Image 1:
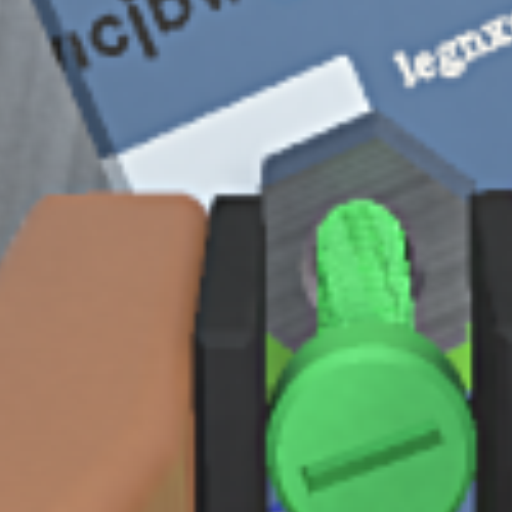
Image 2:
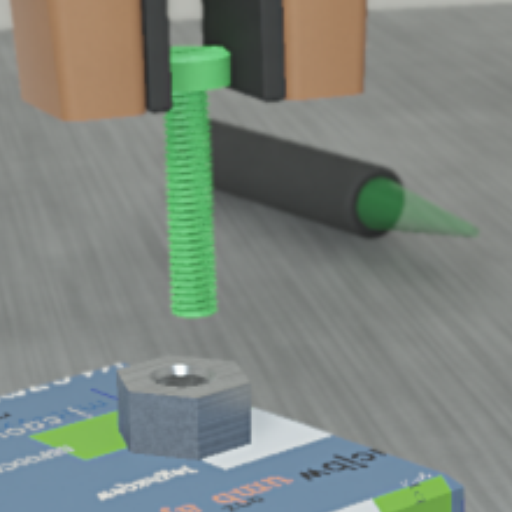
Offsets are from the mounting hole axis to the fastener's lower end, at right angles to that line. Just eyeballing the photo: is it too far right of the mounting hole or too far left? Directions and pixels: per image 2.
It's too far right.

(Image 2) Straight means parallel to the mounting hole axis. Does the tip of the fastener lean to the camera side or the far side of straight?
It leans to the camera side, by 2°.

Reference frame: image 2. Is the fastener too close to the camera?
Yes.
